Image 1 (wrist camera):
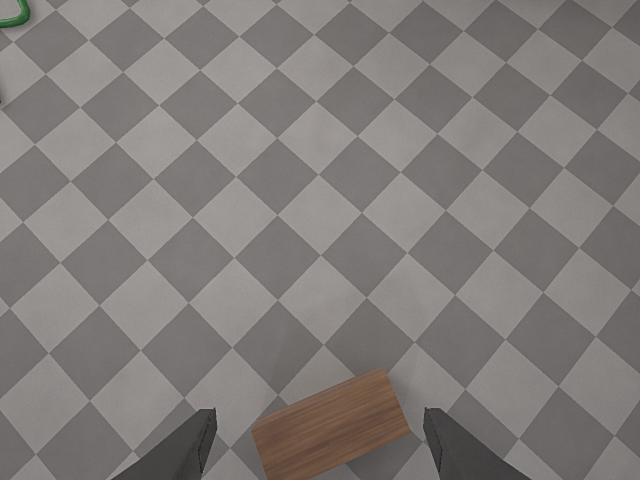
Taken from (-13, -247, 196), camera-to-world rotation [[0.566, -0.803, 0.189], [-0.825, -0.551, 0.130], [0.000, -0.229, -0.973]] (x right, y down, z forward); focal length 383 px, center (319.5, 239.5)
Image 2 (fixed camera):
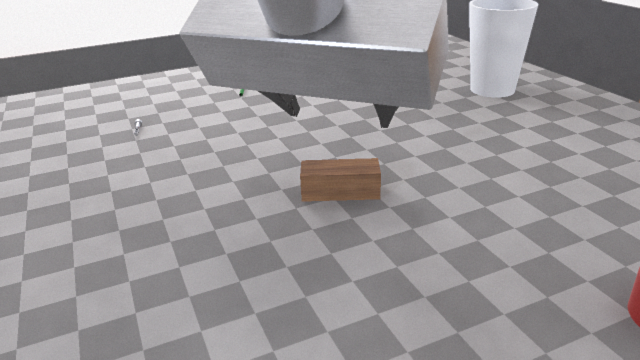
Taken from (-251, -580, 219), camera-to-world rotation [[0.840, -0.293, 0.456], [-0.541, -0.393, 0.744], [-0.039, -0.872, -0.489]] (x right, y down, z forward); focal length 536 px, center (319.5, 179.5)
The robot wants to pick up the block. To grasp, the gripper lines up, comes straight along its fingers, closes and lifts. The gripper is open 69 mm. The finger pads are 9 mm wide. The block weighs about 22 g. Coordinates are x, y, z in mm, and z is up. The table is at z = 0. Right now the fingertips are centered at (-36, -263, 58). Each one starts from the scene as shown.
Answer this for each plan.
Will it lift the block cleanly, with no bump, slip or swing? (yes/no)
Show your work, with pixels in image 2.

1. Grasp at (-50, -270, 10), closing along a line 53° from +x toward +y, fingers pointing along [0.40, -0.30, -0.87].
Open fingertips: (328, 204) and (333, 161)
Their height above the table: 10 mm
Way in: clear.
The fingers overlap it by 17 mm from their tips.
Width at the pads: 26 mm
Once gripped, the pads press on it head-on.
Weight: about 22 g
Center of mass: (340, 179)
The pads can hold that.
Answer: yes

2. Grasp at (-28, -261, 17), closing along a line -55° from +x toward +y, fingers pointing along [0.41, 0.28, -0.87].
Open fingertips: (308, 156) and (388, 168)
Their height above the table: 17 mm
Way in: clear.
The fingers overlap it by 9 mm from their tips.
They meet a corner or a slope.
That's too steep for friction to hold.
Answer: no

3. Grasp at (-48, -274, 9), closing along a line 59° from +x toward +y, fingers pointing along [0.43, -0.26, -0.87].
Open fingertips: (334, 164) and (339, 207)
Their height above the table: 9 mm
Way in: clear.
The fingers overlap it by 19 mm from their tips.
Width at the pads: 25 mm
Once gripped, the pads press on it head-on.
Weight: about 22 g
Center of mass: (340, 179)
The pads can hold that.
Answer: yes
